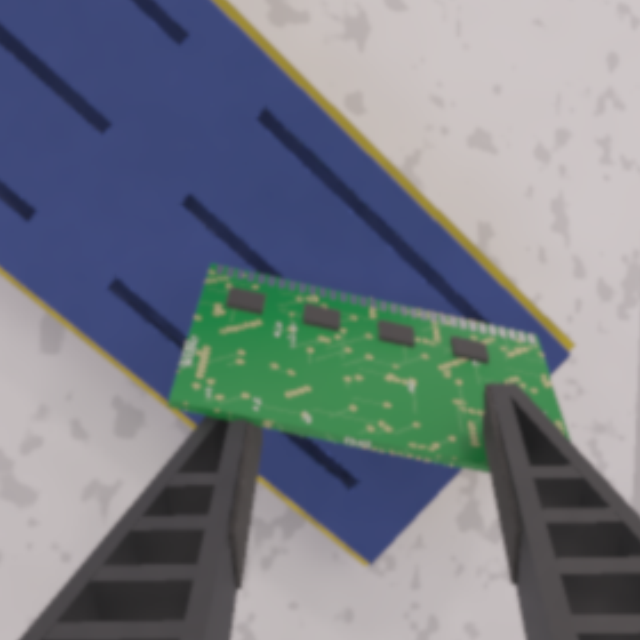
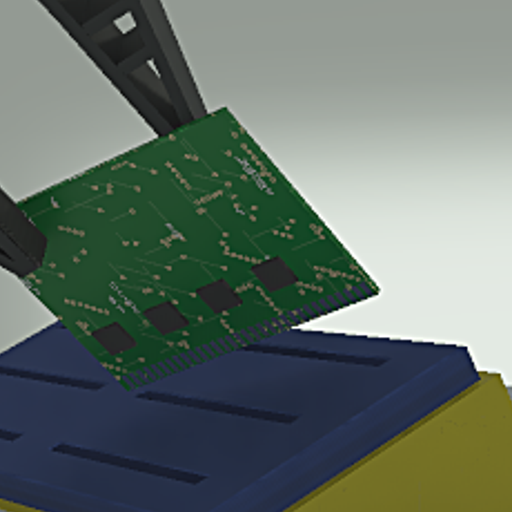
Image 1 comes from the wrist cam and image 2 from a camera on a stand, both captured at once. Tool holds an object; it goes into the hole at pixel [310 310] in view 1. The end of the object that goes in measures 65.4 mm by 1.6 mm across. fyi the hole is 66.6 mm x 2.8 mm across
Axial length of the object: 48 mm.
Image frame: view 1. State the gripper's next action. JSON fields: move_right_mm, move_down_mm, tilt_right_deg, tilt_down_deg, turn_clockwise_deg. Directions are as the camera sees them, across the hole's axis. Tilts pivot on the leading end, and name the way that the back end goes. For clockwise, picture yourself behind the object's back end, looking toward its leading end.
{"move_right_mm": -11.5, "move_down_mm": 3.0, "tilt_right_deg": 10, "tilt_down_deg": -16, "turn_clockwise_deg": 31}
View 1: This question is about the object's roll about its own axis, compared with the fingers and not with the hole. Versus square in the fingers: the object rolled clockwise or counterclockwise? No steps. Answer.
Clockwise
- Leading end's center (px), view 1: [375, 302]
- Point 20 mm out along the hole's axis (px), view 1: [325, 332]
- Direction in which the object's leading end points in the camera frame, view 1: [0.02, -0.53, 0.85]
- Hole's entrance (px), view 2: [213, 405]
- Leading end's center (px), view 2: [250, 342]
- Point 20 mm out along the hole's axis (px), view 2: [171, 316]
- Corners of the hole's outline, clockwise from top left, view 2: [135, 396], [146, 389], [301, 415], [289, 422]
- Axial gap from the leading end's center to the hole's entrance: 9 mm
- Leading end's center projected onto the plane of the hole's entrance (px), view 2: [268, 382]
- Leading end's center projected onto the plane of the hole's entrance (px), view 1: [366, 294]
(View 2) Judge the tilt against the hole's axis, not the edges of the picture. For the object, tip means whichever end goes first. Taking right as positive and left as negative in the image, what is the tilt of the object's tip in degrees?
16°
